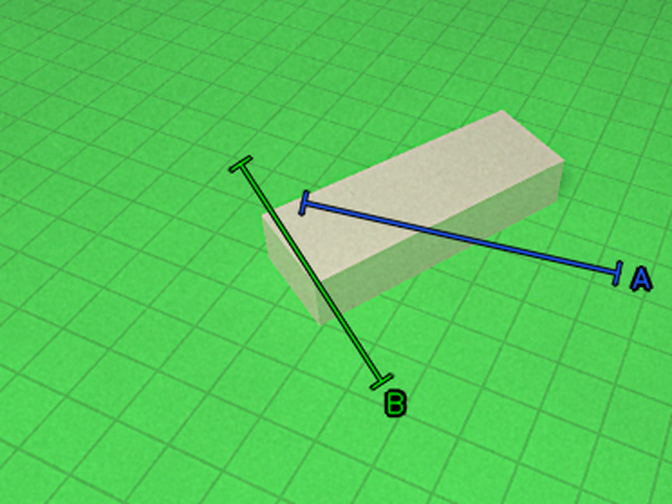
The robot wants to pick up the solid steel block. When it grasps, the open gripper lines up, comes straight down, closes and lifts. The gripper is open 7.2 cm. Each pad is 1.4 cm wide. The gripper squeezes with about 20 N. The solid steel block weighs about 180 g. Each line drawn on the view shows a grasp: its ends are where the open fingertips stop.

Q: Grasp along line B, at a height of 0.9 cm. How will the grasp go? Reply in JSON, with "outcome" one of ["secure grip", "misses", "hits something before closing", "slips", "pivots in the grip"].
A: {"outcome": "secure grip"}
